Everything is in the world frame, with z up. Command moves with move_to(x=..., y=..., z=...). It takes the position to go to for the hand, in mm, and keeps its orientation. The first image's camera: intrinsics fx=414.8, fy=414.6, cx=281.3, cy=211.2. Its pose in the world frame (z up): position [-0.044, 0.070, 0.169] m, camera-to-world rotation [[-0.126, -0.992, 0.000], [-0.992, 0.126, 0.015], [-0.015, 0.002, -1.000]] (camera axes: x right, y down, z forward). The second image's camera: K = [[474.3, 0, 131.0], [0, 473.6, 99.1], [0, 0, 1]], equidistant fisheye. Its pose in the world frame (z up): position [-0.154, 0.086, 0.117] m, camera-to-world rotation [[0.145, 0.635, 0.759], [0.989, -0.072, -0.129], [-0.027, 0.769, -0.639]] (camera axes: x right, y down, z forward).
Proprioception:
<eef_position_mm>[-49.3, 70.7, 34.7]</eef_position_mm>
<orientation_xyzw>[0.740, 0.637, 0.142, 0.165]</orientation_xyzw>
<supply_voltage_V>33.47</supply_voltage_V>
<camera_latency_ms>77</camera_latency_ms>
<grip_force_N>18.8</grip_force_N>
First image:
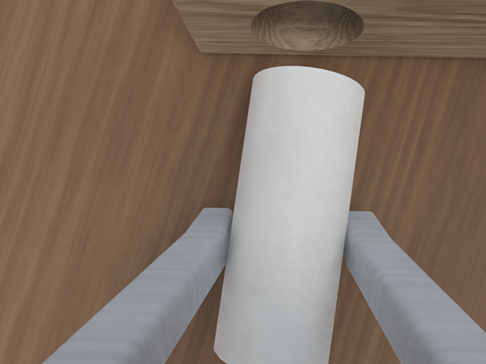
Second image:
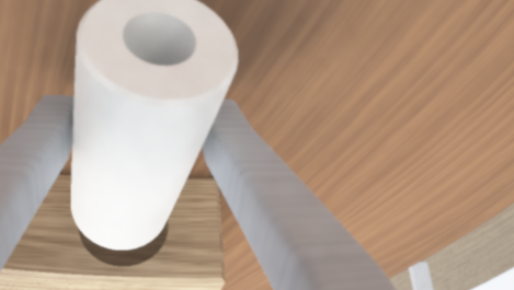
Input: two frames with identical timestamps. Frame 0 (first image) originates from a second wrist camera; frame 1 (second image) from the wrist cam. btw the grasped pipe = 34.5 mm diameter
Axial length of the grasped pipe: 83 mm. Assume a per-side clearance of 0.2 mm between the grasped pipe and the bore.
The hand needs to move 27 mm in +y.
move_to(x=-49.3, y=97.7, z=34.7)

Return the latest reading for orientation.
[0.740, 0.637, 0.142, 0.165]
